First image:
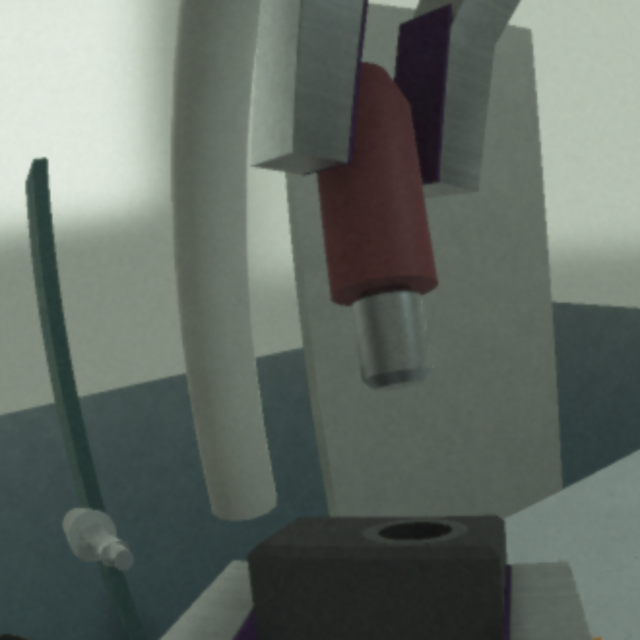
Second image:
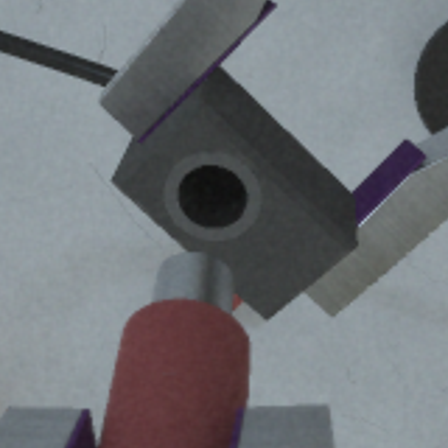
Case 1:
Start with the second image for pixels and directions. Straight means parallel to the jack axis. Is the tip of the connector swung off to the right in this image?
No.

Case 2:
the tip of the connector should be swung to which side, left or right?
right

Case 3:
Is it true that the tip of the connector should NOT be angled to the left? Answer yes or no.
yes

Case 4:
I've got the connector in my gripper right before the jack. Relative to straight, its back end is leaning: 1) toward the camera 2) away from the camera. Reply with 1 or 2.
2

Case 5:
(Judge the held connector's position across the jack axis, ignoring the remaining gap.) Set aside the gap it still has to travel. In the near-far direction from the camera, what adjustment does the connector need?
Move it nearer the camera.
